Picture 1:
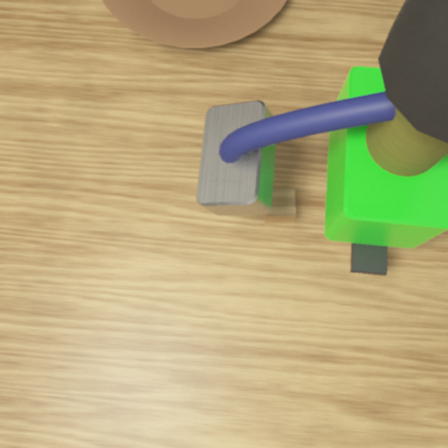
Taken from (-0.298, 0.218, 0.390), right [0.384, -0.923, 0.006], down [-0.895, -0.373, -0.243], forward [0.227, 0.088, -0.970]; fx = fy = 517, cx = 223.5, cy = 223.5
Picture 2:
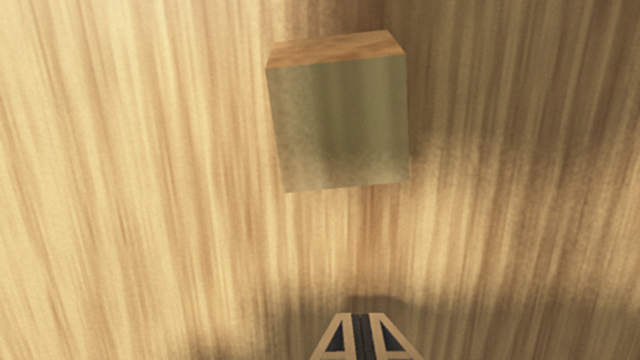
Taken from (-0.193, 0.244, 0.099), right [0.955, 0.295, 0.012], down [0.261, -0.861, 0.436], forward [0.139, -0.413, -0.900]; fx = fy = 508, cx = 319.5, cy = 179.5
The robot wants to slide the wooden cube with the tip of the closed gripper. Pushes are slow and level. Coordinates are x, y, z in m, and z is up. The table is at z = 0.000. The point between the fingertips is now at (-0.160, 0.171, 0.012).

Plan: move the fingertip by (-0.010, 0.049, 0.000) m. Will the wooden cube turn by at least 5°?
Yes

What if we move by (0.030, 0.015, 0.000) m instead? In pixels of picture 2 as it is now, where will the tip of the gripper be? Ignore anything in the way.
(511, 311)

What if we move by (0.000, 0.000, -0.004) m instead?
(357, 319)
